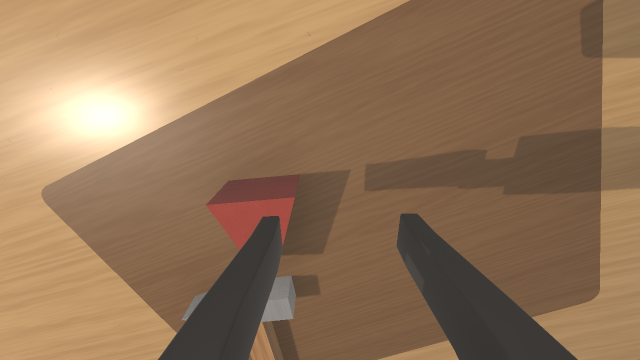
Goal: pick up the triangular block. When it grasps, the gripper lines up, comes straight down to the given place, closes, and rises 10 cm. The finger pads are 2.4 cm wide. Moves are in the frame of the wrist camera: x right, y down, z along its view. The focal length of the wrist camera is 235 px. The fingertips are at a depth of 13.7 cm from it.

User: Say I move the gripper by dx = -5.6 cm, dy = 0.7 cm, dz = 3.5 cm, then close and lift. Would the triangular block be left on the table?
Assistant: No.

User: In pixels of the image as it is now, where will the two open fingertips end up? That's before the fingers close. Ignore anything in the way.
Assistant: (212, 231) and (305, 229)

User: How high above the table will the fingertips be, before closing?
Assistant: 4.0 cm
